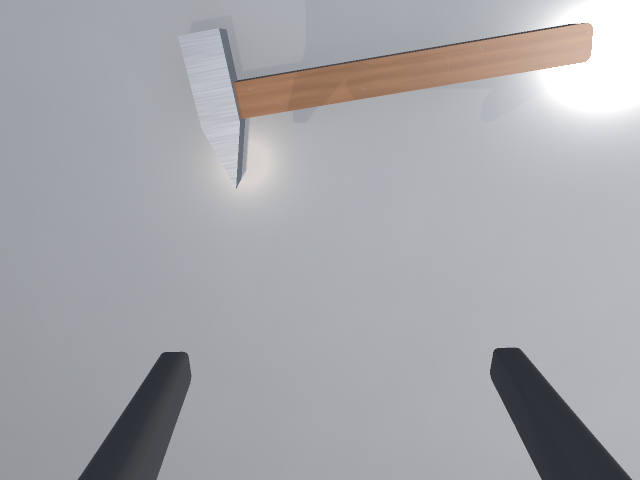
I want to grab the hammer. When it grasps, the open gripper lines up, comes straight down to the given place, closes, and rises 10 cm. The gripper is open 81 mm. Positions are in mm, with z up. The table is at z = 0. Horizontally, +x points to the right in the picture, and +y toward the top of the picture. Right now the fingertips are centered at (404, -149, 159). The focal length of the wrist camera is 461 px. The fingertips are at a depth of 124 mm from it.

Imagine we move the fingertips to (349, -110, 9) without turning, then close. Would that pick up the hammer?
Yes

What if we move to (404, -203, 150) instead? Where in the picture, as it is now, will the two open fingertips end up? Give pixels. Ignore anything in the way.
(215, 476) and (457, 473)

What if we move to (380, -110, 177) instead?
(19, 262) and (427, 257)

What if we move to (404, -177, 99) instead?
(233, 324) and (430, 322)

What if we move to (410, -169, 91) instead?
(247, 298) and (439, 296)

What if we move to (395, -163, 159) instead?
(162, 406) and (451, 402)

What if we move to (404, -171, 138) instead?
(213, 376) and (459, 373)

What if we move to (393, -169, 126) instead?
(186, 347) and (417, 345)
